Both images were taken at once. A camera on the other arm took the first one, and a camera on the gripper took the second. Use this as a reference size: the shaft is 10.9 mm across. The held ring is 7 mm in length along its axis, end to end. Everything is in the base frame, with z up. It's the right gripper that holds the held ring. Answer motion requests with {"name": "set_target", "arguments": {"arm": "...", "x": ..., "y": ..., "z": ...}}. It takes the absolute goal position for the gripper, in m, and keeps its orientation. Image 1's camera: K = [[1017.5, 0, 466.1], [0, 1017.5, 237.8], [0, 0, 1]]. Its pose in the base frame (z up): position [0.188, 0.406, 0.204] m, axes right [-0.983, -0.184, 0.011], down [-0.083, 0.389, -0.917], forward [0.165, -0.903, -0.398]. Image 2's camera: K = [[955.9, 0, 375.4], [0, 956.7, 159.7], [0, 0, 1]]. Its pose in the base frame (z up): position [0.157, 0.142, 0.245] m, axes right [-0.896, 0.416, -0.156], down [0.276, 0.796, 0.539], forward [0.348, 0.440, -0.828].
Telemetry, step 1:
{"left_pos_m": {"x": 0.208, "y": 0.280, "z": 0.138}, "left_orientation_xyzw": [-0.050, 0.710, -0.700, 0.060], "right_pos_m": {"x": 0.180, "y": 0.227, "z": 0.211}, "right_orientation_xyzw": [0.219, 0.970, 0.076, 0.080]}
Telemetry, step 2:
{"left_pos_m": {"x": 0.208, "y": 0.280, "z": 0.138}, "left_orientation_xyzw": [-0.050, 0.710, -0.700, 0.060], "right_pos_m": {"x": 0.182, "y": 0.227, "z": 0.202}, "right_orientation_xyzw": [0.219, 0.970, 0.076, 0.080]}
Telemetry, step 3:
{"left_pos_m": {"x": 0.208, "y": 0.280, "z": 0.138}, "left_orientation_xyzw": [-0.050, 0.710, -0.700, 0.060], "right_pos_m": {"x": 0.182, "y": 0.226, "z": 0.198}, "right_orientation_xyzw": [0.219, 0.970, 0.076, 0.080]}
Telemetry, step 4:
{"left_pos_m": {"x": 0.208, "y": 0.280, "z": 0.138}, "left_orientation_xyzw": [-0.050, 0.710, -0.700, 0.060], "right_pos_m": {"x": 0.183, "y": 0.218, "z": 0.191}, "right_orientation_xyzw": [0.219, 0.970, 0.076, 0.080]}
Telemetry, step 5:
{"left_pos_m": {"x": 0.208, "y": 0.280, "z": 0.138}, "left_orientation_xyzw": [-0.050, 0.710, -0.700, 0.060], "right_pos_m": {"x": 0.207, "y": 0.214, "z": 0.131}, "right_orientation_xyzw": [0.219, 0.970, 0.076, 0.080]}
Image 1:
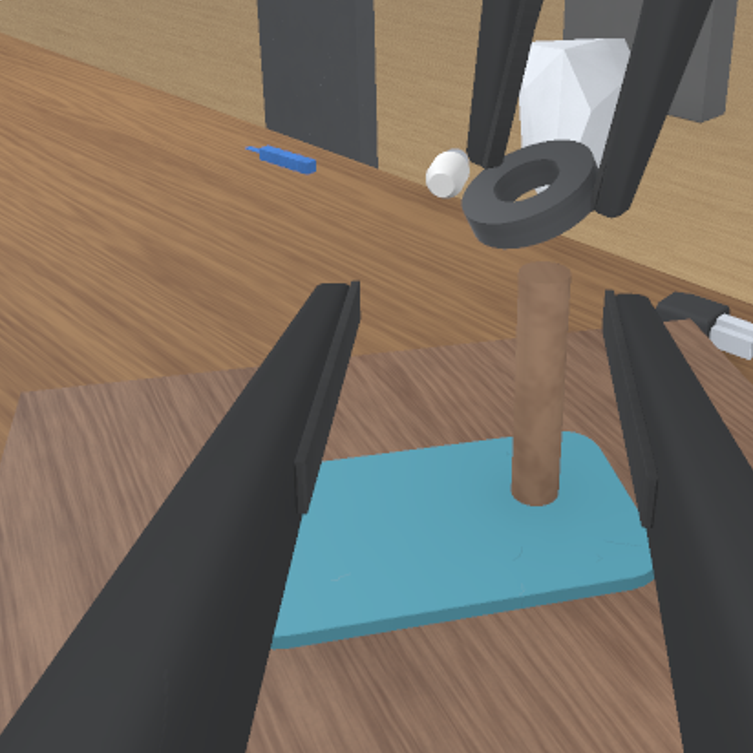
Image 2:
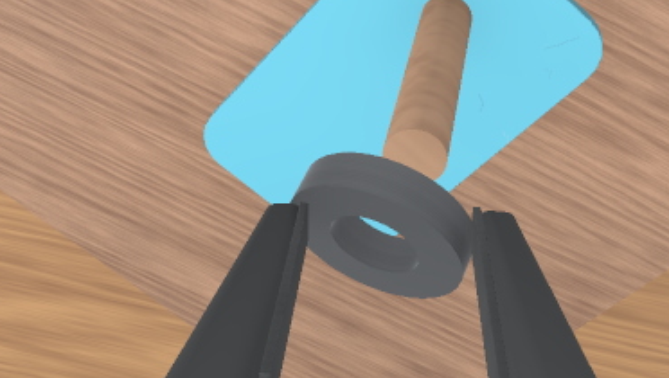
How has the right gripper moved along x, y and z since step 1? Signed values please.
{"x": 0.027, "y": -0.013, "z": -0.080}
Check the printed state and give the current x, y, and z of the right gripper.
{"x": 0.207, "y": 0.214, "z": 0.131}
